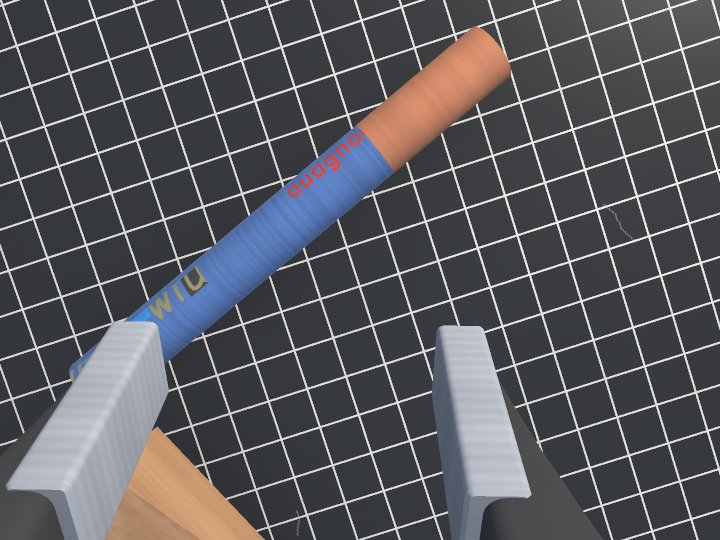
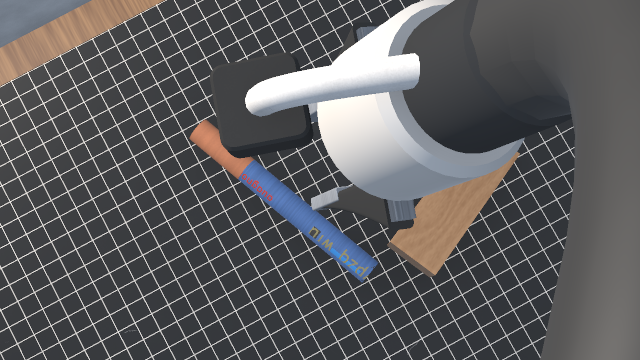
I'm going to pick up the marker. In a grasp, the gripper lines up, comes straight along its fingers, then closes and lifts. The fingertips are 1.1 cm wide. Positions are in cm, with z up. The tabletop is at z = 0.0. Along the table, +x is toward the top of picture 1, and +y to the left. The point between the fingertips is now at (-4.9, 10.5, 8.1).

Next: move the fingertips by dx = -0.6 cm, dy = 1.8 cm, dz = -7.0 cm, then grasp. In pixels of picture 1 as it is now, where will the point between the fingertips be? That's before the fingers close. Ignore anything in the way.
(258, 329)

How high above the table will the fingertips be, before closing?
1.1 cm

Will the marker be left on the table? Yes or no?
Yes

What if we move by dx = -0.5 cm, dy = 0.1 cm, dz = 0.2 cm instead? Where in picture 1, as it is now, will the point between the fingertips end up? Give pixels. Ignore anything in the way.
(289, 398)

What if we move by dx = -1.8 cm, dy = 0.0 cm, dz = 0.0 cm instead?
(299, 475)

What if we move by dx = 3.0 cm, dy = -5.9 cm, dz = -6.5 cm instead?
(554, 191)
